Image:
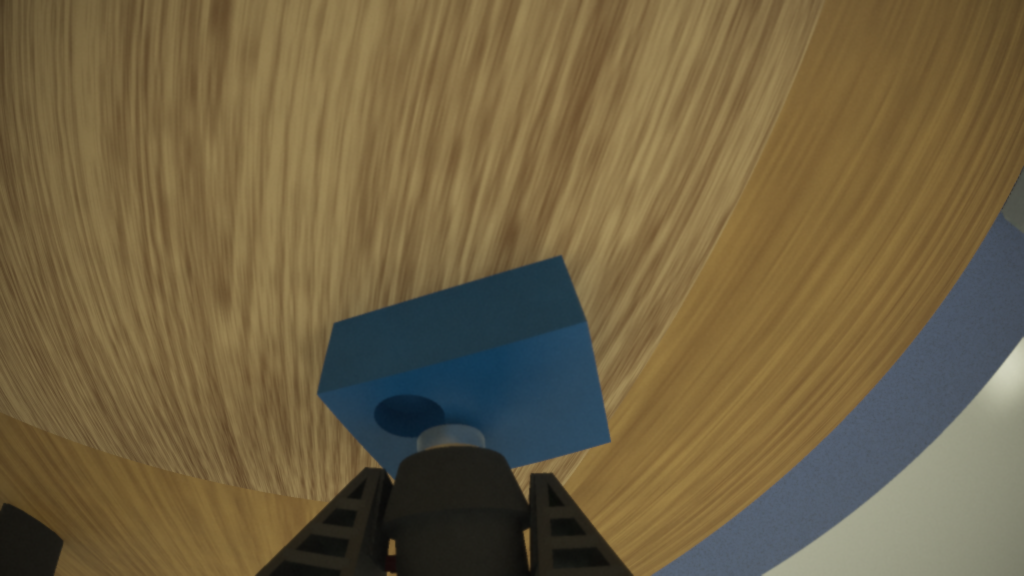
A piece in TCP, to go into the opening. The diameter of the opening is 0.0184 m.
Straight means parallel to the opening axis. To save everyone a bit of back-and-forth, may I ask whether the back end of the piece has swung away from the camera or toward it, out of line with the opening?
Away

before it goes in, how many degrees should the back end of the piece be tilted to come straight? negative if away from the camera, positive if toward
+9°

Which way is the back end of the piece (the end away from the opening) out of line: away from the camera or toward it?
Away from the camera

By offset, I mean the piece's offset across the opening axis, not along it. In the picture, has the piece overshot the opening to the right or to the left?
It has overshot to the right.

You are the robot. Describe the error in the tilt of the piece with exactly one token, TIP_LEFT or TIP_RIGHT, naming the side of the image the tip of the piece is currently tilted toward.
TIP_LEFT

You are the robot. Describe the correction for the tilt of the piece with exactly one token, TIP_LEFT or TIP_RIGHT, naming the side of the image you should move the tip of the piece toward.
TIP_RIGHT

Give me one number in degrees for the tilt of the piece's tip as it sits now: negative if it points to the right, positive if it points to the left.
+2°

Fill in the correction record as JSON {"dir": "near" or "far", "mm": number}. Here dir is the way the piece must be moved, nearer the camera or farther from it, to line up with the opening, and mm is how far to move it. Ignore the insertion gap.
{"dir": "near", "mm": 7.3}

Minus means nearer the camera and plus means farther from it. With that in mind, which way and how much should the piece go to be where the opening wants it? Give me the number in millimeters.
-7.3 mm
